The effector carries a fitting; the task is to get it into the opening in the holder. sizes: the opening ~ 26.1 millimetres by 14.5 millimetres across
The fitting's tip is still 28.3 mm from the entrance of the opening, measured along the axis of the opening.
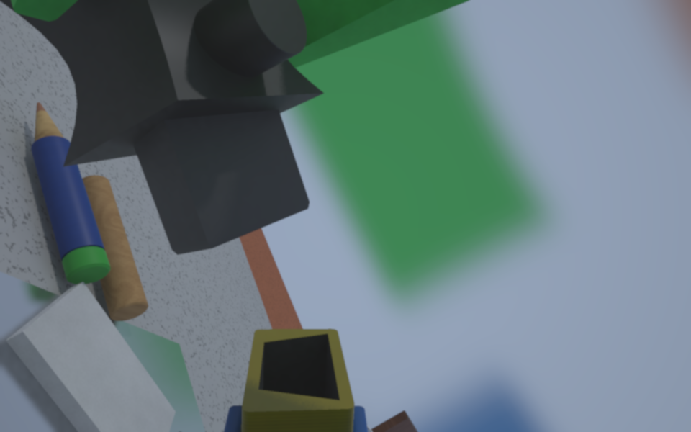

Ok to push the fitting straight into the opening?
Not yet. Tilt the fitting's tail end 19.8 degrees right and 8.8 degrees to the near side, pivoting on its tip. Turn it 38.2 degrees counterclockwise, as seen from its tail end. Move the fitting 11.3 mm right and 5.3 mm to the far side. Then slide it straight in.
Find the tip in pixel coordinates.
[239, 233]
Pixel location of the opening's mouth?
[297, 363]
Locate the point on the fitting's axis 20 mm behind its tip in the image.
[200, 123]
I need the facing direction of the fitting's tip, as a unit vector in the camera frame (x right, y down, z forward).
[0.31, 0.95, 0.10]
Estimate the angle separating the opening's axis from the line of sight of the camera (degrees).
60.4
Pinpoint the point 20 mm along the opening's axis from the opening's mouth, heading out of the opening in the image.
[300, 268]
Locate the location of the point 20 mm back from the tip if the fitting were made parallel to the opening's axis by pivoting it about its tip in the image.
[240, 116]
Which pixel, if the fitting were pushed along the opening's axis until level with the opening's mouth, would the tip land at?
[238, 379]
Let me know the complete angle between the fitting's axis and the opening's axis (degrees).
21.6
